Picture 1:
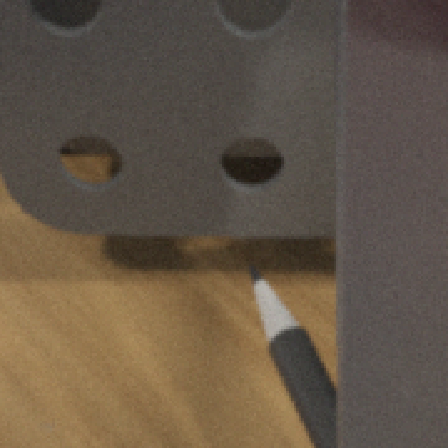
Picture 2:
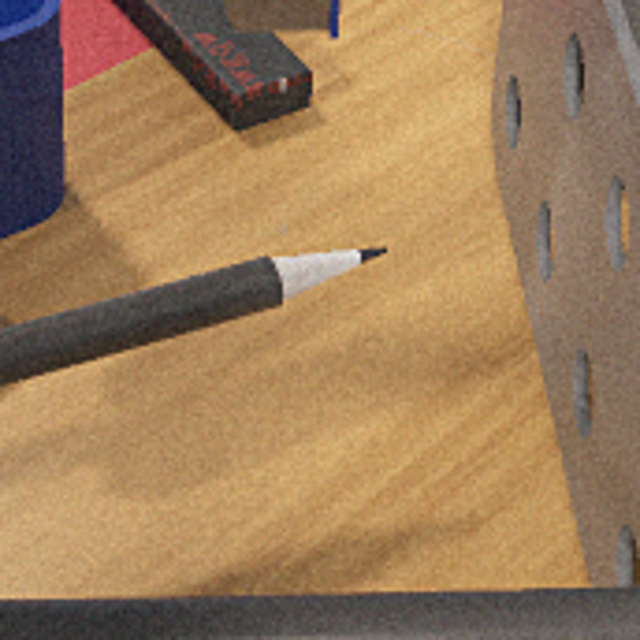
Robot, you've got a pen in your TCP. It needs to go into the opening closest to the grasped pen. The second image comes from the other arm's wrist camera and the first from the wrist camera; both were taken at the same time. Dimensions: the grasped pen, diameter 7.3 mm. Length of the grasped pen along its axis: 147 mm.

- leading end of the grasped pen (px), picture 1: (251, 266)
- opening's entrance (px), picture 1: (252, 165)
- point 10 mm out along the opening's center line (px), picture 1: (251, 207)
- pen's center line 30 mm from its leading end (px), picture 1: (316, 401)
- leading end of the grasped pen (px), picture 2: (386, 249)
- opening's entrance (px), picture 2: (545, 241)
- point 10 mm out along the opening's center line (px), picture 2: (474, 241)
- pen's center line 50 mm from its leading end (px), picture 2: (43, 345)
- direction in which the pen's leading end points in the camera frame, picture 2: [0.90, -0.22, 0.37]
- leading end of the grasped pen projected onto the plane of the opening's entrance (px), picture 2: (543, 248)
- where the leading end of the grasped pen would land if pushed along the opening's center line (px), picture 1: (252, 172)

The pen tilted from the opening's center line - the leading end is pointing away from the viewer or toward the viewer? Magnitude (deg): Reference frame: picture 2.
away, 16°

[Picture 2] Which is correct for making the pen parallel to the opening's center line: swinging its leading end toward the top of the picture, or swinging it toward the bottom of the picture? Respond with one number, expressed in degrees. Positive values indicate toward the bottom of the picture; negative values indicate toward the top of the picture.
14

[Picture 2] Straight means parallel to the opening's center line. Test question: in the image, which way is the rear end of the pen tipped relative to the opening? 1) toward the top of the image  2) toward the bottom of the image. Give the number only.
2

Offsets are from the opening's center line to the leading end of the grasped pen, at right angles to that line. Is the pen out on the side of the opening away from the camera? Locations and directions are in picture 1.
Yes

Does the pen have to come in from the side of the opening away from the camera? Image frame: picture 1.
Yes
